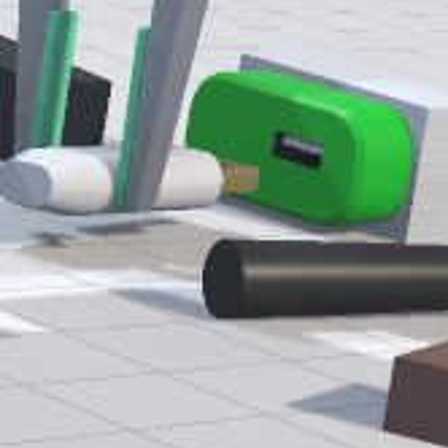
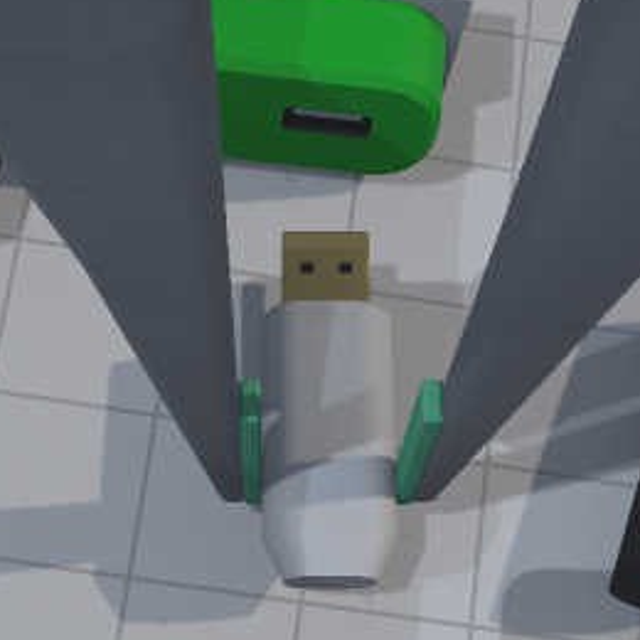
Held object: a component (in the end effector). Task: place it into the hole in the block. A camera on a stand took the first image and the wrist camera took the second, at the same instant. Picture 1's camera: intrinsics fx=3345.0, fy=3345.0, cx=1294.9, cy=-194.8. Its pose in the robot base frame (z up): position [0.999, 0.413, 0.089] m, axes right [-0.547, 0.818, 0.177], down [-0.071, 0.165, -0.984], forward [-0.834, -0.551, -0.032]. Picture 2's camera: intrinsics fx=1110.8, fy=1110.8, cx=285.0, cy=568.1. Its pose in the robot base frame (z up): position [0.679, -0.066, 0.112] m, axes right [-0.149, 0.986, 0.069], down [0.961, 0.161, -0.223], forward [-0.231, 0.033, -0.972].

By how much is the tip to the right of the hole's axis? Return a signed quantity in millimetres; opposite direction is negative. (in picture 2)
1.2

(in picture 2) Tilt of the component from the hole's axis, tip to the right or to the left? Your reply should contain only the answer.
Left

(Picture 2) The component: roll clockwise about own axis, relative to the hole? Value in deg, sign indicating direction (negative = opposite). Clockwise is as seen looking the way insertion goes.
-3.3

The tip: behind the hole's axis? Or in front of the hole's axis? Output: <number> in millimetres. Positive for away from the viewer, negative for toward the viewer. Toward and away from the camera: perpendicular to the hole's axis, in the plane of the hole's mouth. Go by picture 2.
3.6

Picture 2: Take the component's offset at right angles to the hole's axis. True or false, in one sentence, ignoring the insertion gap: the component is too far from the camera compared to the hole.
True, it is too far from the camera.

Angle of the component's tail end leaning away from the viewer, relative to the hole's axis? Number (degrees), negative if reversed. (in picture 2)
-1.2
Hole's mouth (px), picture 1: [297, 150]
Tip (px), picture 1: [233, 174]
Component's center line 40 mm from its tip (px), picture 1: [67, 181]
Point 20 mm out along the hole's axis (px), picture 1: [213, 153]
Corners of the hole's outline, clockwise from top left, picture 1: [276, 130], [323, 144], [319, 171], [271, 156]
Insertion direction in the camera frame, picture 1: [0.49, 0.06, 0.87]
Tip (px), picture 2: [324, 239]
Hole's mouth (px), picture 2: [326, 123]
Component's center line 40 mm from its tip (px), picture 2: [329, 511]
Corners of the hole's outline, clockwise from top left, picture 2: [283, 107], [372, 117], [367, 139], [281, 128]
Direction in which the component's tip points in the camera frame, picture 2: [-0.01, -0.97, 0.25]
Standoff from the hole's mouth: 15.9 mm
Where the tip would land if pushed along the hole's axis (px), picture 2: [333, 139]
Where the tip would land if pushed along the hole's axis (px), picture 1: [299, 171]

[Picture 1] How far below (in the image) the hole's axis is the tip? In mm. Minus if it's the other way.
3.8

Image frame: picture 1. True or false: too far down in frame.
True
